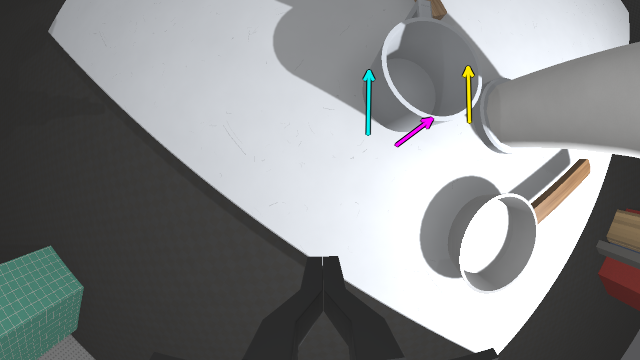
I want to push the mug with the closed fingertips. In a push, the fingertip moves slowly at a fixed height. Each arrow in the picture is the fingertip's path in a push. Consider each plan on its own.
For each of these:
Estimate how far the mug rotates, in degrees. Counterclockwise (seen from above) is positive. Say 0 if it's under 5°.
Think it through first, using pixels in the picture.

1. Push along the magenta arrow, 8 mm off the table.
Center of mass: (413, 77)
Path: (396, 145) to (431, 119)
Looking along the push, its line passes 45 mm right of the center of mass.
Pushing on the right turns it counterclockwise.
Answer: 30

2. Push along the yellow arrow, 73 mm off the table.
Center of mass: (413, 77)
Path: (469, 121) to (468, 67)
Looking along the push, its line passes 40 mm right of the center of mass.
Pushing on the right turns it counterclockwise.
Answer: 31
